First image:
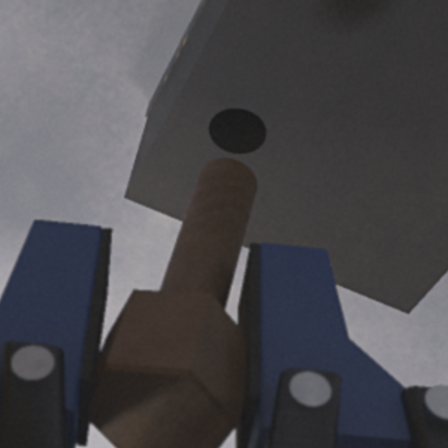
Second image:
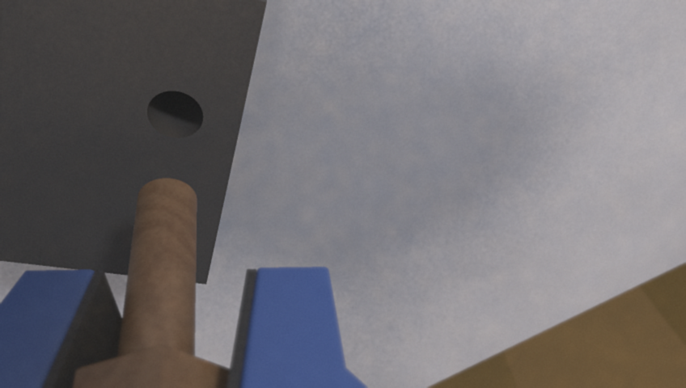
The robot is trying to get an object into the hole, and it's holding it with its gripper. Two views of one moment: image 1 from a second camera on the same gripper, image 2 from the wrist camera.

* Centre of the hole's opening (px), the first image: (237, 131)
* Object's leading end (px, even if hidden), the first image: (228, 180)
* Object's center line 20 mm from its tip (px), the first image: (201, 269)
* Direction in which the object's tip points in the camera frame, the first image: [0.19, -0.60, 0.78]
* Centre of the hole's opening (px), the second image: (175, 115)
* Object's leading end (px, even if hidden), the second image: (167, 198)
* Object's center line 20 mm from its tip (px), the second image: (160, 300)
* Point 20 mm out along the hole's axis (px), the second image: (159, 183)
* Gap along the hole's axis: 17 mm
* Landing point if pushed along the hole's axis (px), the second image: (180, 137)
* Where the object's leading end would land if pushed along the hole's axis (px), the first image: (241, 108)

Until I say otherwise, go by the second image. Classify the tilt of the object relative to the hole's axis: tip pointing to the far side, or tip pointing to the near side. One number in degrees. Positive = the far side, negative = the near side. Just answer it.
-2

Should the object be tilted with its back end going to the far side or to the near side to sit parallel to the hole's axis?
Near side

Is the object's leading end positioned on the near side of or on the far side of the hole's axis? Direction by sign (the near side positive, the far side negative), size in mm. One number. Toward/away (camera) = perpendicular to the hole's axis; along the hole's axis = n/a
-4

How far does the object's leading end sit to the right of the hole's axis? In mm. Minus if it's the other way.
+2

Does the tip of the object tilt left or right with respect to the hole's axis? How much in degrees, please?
5 degrees left

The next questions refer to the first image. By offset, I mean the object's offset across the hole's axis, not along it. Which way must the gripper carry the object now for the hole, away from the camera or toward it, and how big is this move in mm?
Away from the camera, 5 mm.

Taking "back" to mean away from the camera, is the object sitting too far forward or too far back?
too far forward
